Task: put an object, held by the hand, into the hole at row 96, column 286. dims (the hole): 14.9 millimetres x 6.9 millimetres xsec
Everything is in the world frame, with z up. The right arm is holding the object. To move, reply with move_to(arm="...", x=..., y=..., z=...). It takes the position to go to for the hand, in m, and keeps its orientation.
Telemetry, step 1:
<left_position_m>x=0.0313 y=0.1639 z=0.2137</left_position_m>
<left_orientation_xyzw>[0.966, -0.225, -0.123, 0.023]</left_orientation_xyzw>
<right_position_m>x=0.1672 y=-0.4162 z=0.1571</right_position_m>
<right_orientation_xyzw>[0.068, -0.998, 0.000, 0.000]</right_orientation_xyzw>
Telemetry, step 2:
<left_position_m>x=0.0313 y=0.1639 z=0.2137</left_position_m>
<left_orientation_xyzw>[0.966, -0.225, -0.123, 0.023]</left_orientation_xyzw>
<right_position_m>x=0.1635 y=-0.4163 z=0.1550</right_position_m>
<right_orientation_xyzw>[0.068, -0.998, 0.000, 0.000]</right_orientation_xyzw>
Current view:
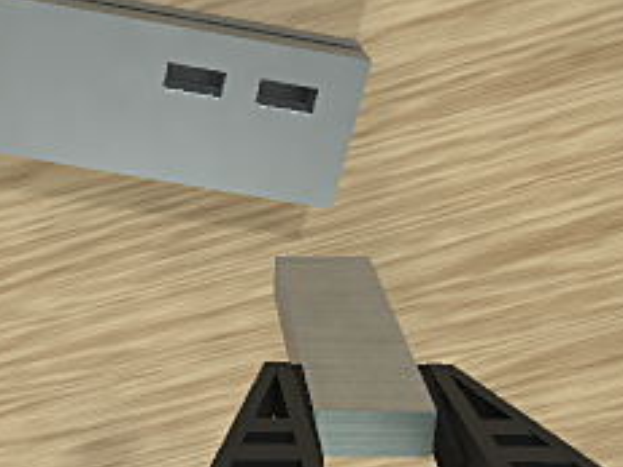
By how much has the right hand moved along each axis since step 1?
x=-0.0037 y=-0.0001 z=-0.0021

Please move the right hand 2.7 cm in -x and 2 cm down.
move_to(arm="right", x=0.1365, y=-0.4163, z=0.1350)
